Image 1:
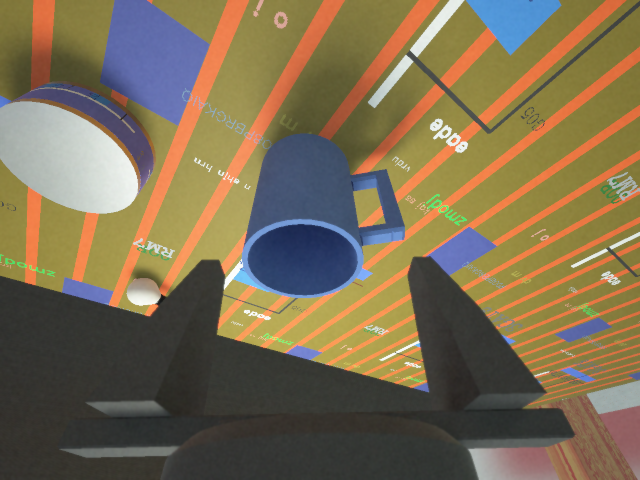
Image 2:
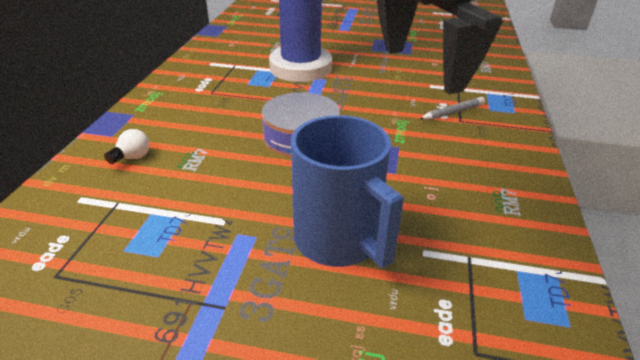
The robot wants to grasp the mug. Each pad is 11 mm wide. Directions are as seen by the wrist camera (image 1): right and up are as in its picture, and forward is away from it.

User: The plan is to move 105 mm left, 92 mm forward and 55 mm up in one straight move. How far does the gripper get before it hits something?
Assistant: About 79 mm

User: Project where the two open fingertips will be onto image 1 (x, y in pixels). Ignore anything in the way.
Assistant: [111, 173] and [213, 171]

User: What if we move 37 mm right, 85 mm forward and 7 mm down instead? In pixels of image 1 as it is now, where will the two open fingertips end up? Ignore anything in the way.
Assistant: [323, 266] and [427, 265]

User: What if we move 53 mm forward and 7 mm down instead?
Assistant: [254, 272] and [380, 270]

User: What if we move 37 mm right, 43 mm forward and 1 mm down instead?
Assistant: [324, 262] and [457, 260]

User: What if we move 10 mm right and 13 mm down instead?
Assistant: [250, 303] and [437, 299]

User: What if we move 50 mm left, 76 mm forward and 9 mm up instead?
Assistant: [182, 241] and [292, 240]

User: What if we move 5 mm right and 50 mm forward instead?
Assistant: [262, 259] and [390, 257]

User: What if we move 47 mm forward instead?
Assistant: [252, 259] and [382, 257]

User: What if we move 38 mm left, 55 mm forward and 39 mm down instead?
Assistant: [186, 329] and [310, 327]
